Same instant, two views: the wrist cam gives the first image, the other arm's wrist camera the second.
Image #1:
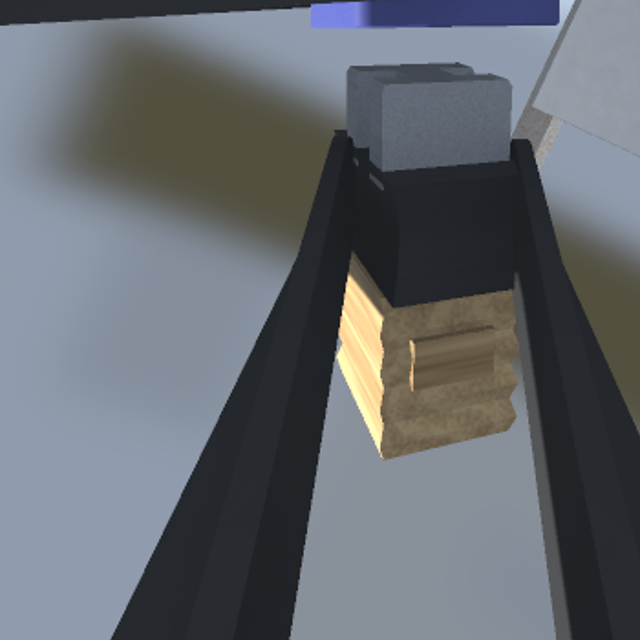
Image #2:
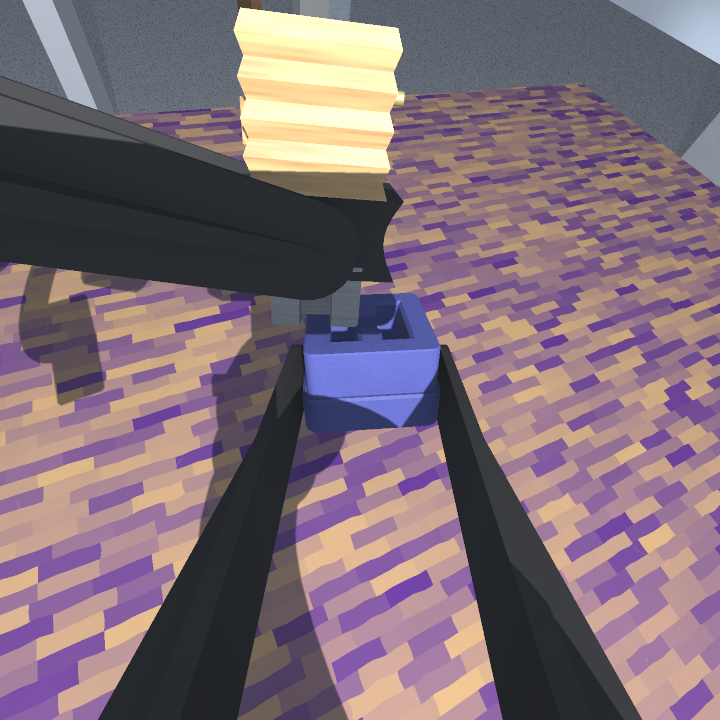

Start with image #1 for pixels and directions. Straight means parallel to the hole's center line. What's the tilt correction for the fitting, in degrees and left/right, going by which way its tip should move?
2° left
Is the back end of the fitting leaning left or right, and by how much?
Left, 2°
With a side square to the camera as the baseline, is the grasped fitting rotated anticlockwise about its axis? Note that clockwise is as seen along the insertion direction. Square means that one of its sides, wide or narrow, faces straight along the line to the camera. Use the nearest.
No
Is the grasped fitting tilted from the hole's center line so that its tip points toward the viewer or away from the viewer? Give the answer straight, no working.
Toward
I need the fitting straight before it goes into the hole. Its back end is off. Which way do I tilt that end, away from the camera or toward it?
Toward the camera.
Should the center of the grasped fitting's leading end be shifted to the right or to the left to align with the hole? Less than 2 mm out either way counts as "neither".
neither
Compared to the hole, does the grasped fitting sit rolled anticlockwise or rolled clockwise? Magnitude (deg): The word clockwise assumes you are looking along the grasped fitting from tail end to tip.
0°
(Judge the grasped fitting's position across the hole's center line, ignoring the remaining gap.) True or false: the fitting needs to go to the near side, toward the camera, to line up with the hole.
False
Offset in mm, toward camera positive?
16.0 mm
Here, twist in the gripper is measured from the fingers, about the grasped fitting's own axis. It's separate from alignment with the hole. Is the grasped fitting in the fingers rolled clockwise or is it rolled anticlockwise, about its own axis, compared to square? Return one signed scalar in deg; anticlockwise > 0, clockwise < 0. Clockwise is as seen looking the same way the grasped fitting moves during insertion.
-21
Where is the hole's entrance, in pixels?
[427, 26]
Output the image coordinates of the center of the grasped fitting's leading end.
[425, 72]
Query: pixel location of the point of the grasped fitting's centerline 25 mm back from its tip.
[423, 215]
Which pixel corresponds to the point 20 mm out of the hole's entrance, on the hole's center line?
[428, 132]
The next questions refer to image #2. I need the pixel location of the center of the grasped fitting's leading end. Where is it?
[316, 308]
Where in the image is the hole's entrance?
[367, 319]
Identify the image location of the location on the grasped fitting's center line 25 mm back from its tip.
[317, 215]
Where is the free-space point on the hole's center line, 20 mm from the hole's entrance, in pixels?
[367, 255]
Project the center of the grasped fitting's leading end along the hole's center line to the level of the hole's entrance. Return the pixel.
[317, 331]
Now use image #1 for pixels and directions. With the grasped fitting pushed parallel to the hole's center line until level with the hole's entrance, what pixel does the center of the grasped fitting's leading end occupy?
[424, 27]
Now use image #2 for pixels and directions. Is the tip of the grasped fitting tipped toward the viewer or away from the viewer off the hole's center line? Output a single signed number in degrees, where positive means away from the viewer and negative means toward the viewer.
0
